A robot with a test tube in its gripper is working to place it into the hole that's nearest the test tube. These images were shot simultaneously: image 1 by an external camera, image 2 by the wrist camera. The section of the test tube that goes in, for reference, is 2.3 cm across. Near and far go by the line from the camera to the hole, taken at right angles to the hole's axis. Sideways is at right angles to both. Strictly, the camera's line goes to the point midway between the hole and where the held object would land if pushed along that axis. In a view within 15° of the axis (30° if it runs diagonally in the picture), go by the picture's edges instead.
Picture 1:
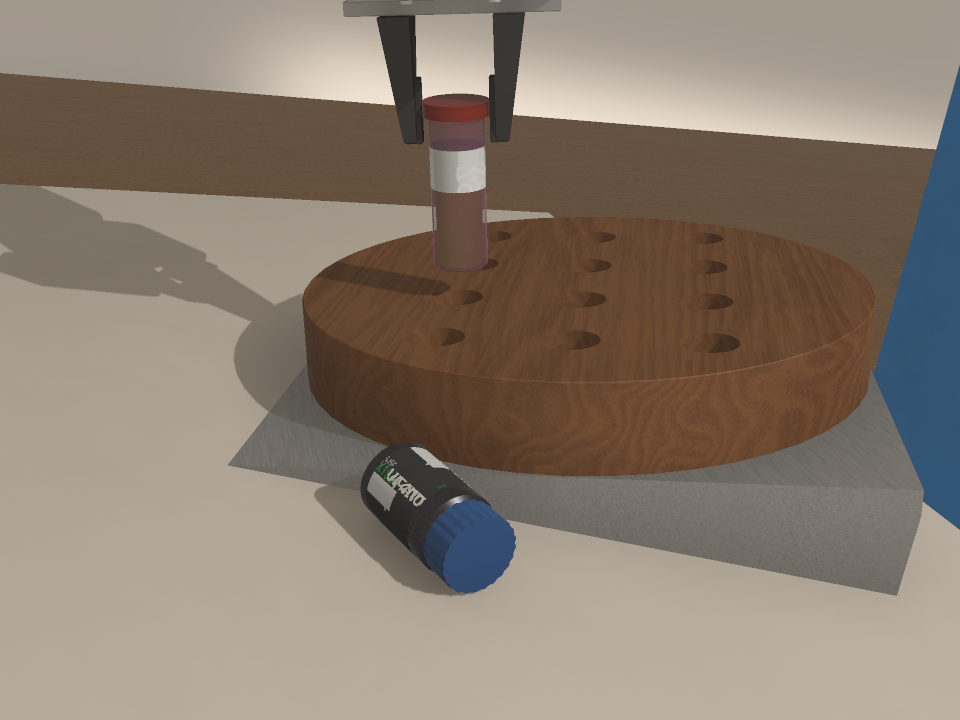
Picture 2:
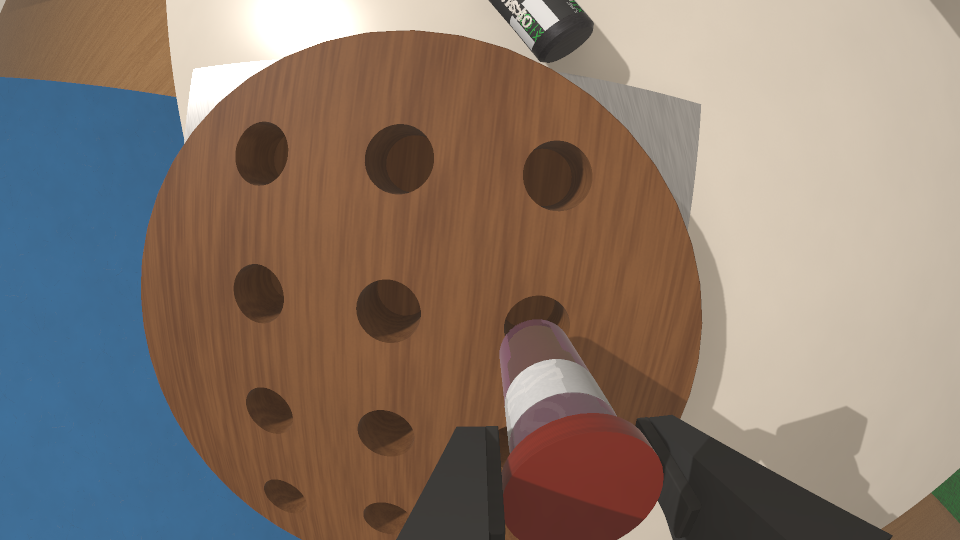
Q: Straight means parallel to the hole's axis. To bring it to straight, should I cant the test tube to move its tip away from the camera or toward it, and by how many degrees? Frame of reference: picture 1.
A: Tip toward the camera, 3°
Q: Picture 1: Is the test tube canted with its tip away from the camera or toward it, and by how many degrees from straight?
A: Tip away from the camera, 3°
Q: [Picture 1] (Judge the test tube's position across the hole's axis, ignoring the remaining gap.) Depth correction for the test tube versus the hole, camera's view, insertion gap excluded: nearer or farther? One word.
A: nearer
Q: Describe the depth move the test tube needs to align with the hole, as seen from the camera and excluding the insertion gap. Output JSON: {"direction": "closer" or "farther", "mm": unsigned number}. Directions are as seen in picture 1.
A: {"direction": "closer", "mm": 3.4}
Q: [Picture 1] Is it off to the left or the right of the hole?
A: right
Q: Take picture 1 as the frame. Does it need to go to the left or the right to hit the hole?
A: left
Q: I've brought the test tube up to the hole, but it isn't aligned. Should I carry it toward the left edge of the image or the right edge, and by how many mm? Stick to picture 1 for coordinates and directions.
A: The left edge, 2.6 mm
